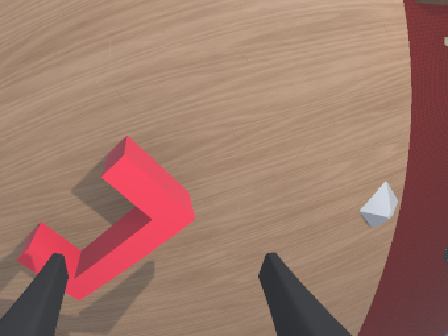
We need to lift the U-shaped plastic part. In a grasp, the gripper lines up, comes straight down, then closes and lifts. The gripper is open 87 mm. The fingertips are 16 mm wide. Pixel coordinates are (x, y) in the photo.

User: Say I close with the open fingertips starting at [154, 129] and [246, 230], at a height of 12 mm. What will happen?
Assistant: The fingers miss it, and close on air.
